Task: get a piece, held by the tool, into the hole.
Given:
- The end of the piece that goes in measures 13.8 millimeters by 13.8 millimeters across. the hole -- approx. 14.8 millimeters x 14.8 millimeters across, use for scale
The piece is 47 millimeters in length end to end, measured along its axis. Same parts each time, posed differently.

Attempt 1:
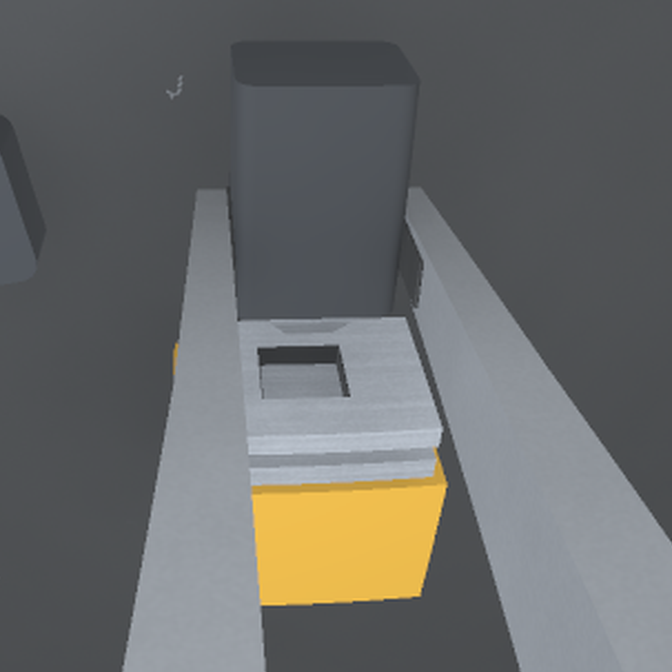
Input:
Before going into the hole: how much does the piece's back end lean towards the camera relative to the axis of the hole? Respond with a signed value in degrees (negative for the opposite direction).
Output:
0
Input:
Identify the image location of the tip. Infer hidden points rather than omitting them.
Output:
[306, 320]
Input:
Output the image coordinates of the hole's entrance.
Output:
[302, 371]
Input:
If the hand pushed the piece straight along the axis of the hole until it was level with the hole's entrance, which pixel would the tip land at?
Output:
[302, 371]

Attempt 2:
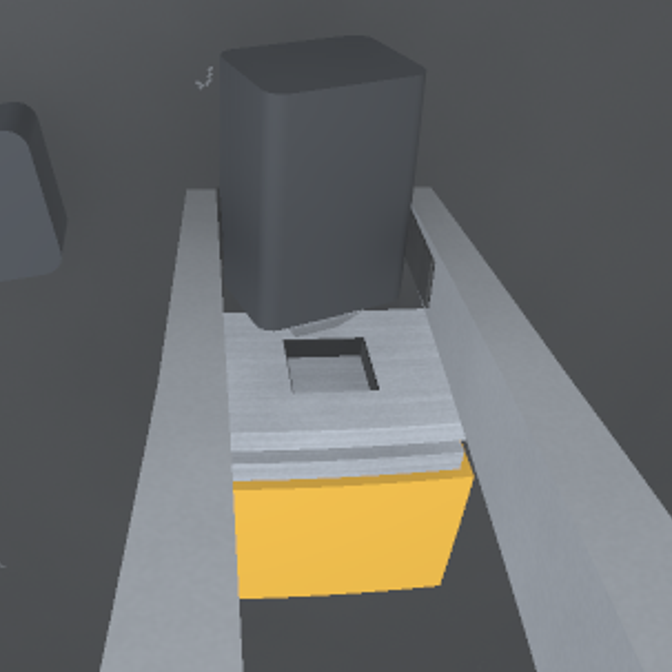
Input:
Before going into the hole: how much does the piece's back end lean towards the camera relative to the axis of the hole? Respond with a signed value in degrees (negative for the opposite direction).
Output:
-1
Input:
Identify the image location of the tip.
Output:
[306, 320]
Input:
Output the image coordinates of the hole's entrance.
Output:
[329, 364]
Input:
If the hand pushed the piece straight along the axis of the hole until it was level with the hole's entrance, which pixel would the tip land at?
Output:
[301, 364]

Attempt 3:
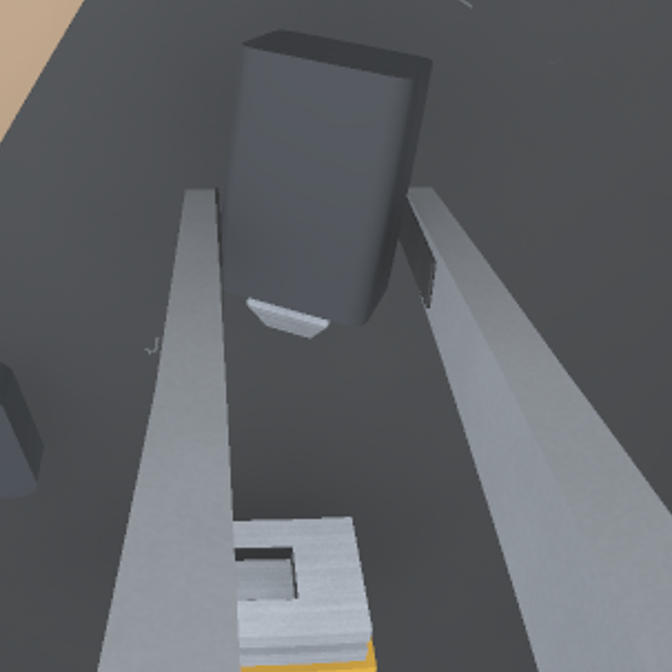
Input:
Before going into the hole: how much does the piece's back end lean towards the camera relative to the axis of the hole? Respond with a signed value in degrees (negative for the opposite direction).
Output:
-8
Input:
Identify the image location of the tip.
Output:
[295, 322]
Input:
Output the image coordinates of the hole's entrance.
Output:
[259, 573]
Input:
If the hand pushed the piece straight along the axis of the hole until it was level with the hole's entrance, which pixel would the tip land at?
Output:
[274, 581]

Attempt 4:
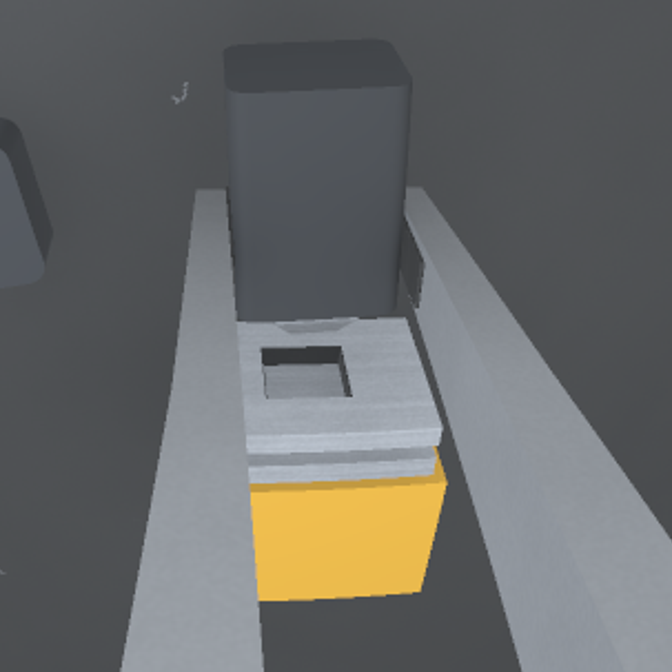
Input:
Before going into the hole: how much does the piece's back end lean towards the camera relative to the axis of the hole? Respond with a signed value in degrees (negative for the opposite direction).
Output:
+1
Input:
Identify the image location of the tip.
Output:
[311, 319]
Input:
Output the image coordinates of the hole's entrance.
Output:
[305, 371]
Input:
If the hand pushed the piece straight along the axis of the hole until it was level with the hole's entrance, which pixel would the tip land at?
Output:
[306, 378]

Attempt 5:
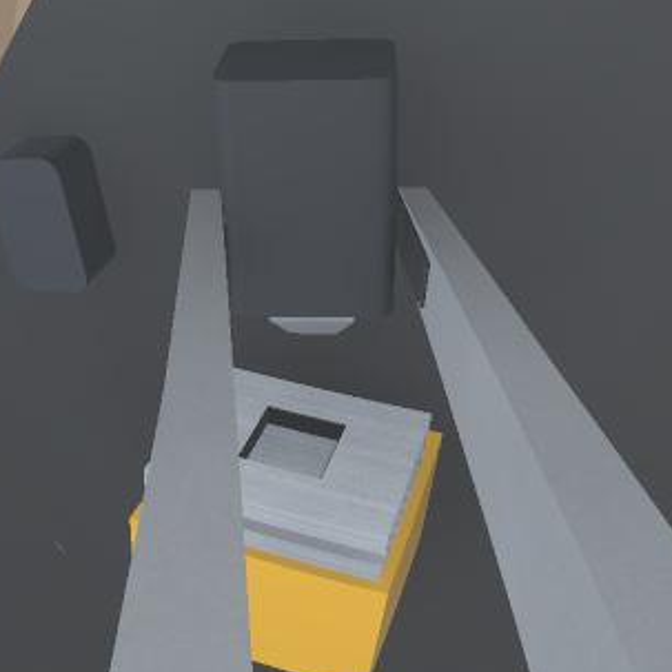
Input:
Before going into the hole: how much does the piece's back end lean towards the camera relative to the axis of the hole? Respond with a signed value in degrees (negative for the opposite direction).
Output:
-2
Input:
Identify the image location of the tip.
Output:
[314, 320]
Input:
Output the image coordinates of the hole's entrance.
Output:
[293, 440]
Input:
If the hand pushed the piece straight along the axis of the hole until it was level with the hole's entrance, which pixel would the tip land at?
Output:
[306, 417]

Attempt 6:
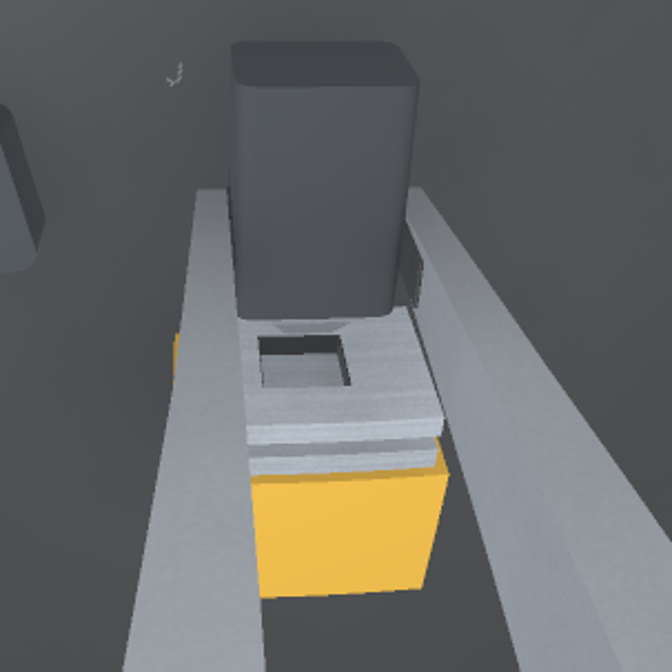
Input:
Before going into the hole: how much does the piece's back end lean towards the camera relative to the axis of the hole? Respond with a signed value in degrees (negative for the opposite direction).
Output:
0
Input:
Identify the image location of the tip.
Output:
[306, 320]
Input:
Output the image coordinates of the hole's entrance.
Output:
[303, 360]
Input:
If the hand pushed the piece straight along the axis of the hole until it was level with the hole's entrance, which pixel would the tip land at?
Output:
[303, 361]

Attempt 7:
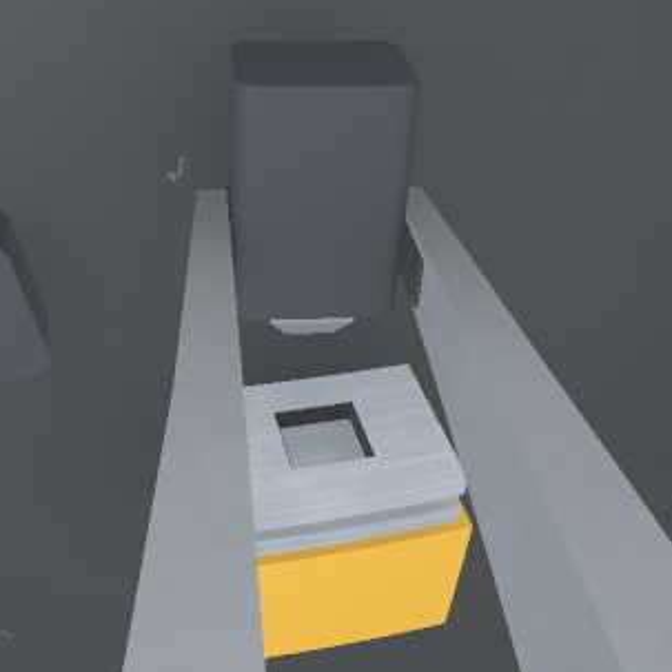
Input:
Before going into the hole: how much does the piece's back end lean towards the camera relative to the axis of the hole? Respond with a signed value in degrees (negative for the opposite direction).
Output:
-2
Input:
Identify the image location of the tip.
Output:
[306, 320]
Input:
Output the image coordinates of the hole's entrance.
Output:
[323, 434]
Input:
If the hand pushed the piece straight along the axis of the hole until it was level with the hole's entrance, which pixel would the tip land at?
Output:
[300, 419]

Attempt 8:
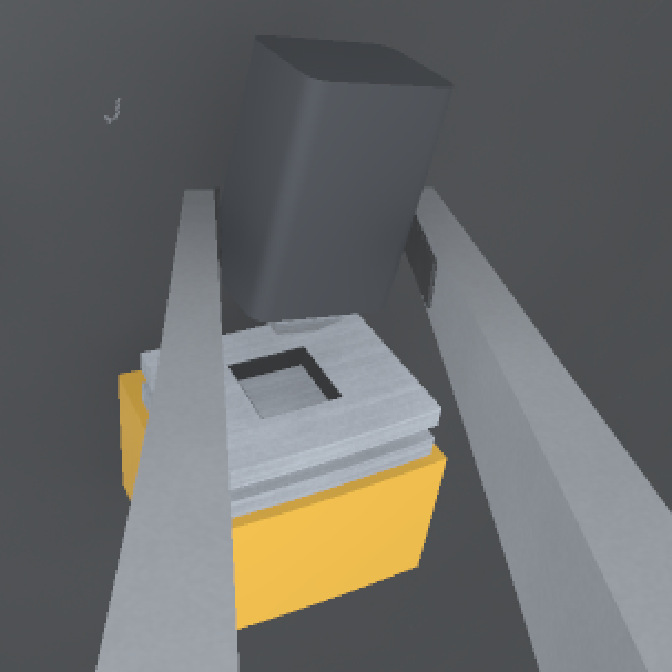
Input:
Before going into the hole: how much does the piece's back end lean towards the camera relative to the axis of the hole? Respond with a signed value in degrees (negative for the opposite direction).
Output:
-6
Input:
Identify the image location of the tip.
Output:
[286, 320]
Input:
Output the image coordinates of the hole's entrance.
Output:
[284, 381]
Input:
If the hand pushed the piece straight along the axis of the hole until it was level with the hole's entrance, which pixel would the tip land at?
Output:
[282, 371]
